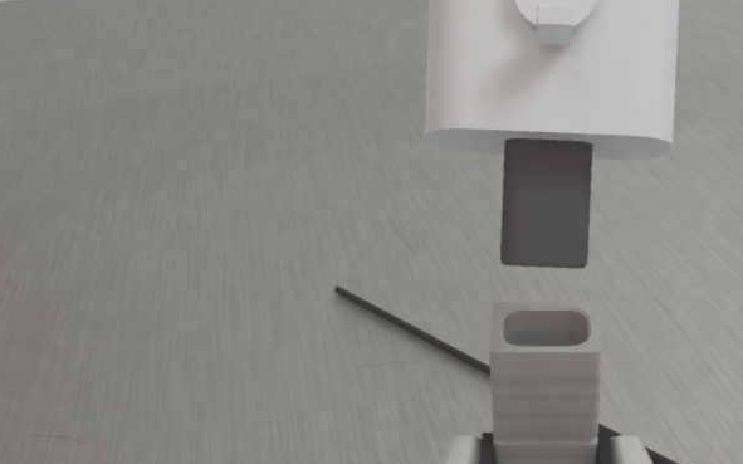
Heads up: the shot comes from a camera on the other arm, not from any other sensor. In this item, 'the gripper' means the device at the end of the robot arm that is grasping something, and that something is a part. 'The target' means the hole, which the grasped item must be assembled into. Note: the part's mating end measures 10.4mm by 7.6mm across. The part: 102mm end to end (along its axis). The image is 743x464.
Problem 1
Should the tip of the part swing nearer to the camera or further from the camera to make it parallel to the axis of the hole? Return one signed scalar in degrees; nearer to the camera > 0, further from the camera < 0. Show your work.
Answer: If it were straight, the part would be seen about 60° from end-on
It's seen about 92° from end-on
Its back end leans 92 - 60 = 32° further from the camera, so its tip points nearer to the camera
Answer: -32
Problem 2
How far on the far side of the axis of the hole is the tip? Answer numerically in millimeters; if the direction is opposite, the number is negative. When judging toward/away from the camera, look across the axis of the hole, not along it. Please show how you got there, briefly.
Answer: Tip at [543, 265], hole at [545, 325]
Gap along the axis ≈ 15.5 mm
Pushed straight in, it lands at [543, 368]
Its miss has a component of 42.7 px nearer to the camera
Scale that way ≈ 4.32 px/mm
Offset = 42.7 / 4.32 = 9.9 mm
Answer: -9.9
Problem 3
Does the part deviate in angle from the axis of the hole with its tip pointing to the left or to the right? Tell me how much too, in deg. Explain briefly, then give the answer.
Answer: Tip at [543, 265]
20 mm back along its center line: [550, 97]
If it were straight, that would be at [543, 104]
The difference has a component of 7.3 px to the right
At about 8.84 px/mm, that's 7.3 / 8.84 = 0.8 mm
Its back end leans asin(0.8 / 20) = 2° that way, so its tip points to the left
Answer: 2 deg left
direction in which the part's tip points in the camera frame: [-0.04, 1.00, 0.04]
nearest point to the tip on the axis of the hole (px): [545, 227]
